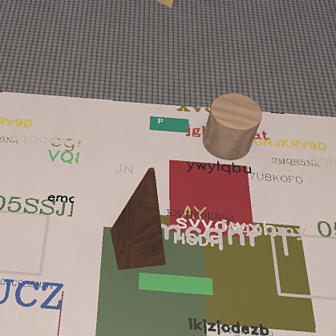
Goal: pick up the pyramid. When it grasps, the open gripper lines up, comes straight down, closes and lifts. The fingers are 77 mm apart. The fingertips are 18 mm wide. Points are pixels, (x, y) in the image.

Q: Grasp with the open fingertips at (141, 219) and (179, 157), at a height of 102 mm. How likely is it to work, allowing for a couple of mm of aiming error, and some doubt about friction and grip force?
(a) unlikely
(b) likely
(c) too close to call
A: a
